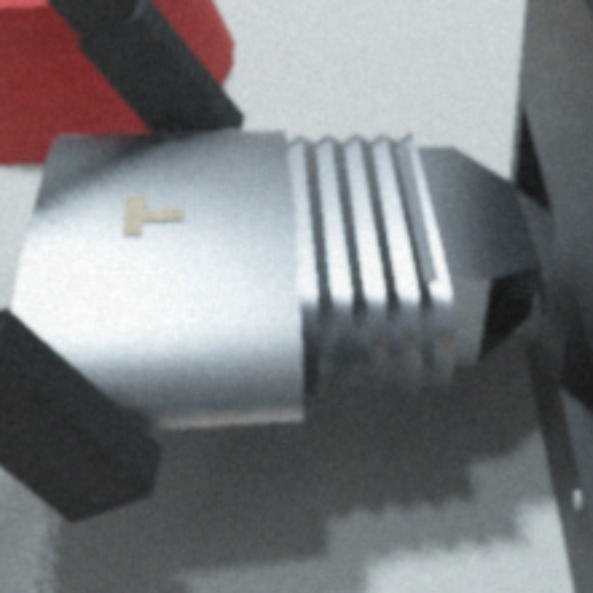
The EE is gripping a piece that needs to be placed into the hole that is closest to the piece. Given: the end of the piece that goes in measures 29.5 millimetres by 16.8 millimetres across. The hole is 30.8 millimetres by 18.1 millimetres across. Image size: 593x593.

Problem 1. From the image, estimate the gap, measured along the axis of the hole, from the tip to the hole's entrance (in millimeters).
1.8
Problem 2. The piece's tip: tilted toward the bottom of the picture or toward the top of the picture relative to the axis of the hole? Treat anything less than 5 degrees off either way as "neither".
neither
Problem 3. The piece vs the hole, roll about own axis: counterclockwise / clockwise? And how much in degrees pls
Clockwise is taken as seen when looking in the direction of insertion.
2 degrees clockwise
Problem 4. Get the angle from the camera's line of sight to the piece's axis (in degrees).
75
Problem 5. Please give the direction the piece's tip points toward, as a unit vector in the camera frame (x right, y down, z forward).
[0.99, -0.01, 0.16]
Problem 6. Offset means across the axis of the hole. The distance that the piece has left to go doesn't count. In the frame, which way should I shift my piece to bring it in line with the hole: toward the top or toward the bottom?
top
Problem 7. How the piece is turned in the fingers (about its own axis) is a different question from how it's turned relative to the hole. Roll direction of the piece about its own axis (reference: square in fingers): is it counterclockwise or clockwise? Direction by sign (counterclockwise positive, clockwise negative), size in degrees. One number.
2
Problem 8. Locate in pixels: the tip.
(521, 247)
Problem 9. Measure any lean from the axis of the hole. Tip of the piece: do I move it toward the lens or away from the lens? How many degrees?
Toward the lens, 5°
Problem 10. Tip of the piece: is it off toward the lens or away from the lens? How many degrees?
Away from the lens, 5°
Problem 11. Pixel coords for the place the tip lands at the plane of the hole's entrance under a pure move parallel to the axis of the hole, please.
(533, 246)
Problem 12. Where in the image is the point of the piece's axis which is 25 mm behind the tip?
(358, 254)
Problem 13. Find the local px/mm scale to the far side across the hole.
1.2
